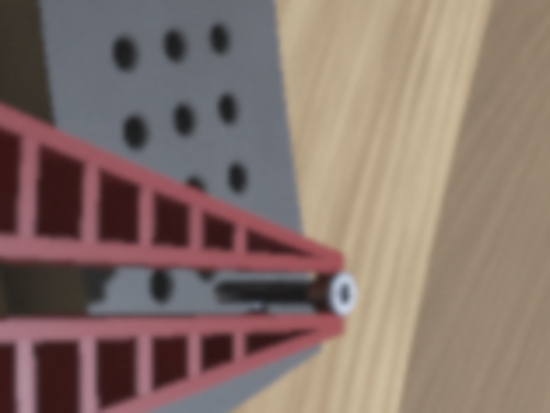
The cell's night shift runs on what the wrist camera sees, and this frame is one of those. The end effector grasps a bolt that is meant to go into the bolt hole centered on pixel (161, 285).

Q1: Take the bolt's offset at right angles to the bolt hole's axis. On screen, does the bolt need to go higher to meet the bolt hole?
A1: Yes

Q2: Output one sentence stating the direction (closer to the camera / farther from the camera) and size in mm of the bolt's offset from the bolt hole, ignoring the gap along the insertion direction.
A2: The bolt is 4.6 mm closer to the camera.
